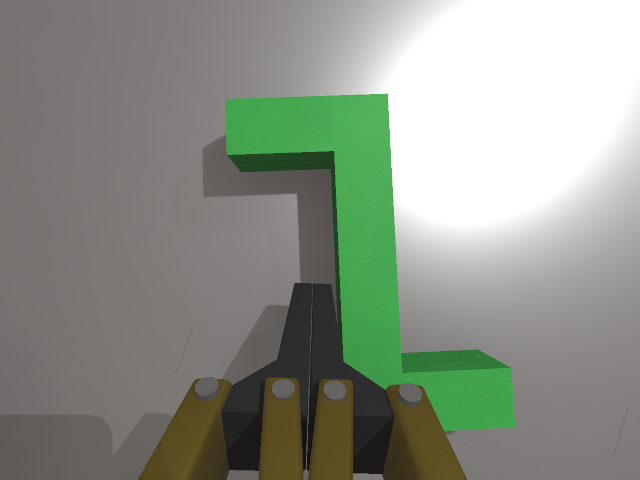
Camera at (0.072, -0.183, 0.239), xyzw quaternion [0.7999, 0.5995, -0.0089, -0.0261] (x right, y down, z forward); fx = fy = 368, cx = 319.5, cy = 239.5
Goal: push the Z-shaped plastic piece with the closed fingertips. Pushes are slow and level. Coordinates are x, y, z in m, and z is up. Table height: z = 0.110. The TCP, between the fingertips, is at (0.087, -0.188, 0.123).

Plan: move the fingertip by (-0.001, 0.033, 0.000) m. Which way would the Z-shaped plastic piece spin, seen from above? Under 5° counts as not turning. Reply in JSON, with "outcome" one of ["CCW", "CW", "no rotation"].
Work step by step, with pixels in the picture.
The push goes from (311, 309) to (411, 274).
In the picture, it goes mostly right.
The center of mass is at (362, 260).
The push's line passes below the center of mass.
Pushing right, below the center of mass, turns it counterclockwise.
Answer: {"outcome": "CCW"}

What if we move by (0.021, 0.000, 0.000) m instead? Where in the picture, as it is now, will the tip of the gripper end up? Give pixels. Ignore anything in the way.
(330, 373)

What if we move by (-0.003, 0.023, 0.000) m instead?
(380, 278)
